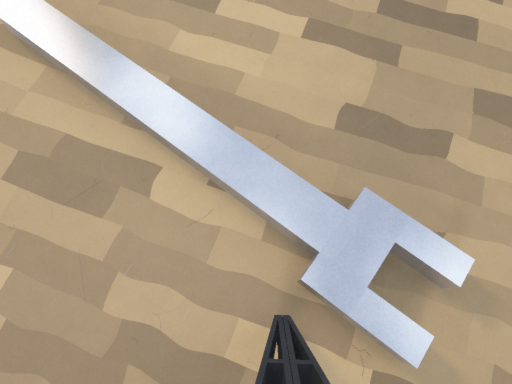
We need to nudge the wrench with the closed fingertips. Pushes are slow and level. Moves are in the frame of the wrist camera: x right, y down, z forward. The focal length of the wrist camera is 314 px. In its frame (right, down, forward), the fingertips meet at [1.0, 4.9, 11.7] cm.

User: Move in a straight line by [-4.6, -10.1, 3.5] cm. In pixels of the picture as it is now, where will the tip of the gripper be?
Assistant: [181, 85]

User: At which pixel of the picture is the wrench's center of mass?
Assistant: [208, 146]

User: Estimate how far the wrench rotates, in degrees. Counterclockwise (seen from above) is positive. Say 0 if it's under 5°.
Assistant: 0

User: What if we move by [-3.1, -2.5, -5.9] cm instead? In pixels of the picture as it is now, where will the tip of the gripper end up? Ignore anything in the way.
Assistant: [136, 327]
